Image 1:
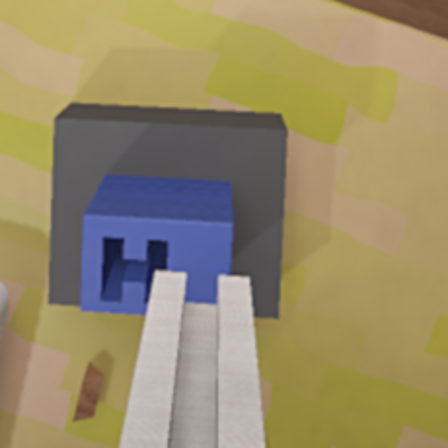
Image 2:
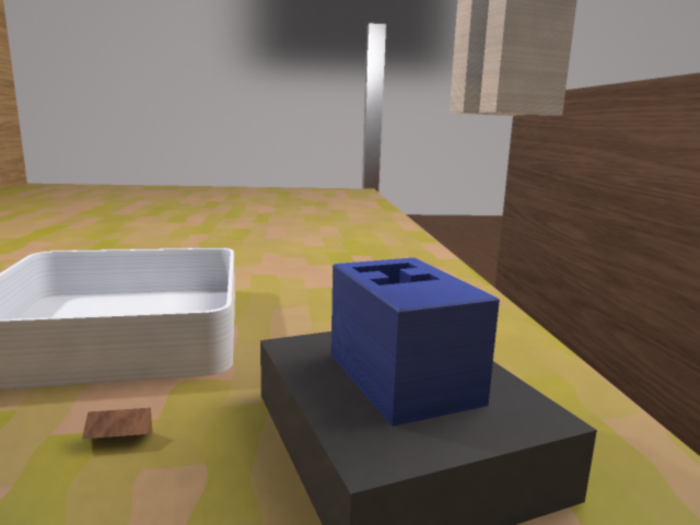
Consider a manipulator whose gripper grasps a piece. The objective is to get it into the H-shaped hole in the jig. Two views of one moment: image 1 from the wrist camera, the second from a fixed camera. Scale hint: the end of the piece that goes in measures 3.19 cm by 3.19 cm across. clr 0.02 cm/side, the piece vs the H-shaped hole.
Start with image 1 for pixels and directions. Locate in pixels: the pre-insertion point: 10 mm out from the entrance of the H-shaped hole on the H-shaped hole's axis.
(131, 283)
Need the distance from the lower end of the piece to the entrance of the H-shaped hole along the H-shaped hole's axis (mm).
74.8 mm
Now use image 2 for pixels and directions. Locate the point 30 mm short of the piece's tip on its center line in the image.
(511, 35)
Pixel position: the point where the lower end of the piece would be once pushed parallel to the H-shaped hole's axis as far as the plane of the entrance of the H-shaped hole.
(486, 287)
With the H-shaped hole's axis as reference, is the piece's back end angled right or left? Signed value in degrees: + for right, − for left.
0.0
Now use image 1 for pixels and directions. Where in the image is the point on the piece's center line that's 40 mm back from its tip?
(194, 418)
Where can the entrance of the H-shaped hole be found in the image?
(134, 270)
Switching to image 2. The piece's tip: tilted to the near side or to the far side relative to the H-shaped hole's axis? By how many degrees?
0.0°
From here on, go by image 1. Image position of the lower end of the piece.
(199, 319)
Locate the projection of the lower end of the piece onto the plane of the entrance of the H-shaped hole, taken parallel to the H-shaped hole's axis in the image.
(205, 216)
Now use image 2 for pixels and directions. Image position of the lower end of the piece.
(503, 114)
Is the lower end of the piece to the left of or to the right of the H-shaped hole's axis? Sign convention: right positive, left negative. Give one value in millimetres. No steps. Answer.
42.4
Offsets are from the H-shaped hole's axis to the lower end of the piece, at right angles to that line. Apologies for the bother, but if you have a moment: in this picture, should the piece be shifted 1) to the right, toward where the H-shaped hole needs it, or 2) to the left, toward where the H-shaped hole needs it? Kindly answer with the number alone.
2
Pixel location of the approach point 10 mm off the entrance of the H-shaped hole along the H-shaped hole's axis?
(395, 253)
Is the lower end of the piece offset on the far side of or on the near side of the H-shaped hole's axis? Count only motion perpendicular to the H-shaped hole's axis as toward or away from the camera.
near side
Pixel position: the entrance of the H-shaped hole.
(394, 273)
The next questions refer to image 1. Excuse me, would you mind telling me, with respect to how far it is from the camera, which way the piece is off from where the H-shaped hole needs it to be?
Too near the camera
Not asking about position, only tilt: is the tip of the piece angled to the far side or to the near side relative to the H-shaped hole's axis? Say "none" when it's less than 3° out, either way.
none
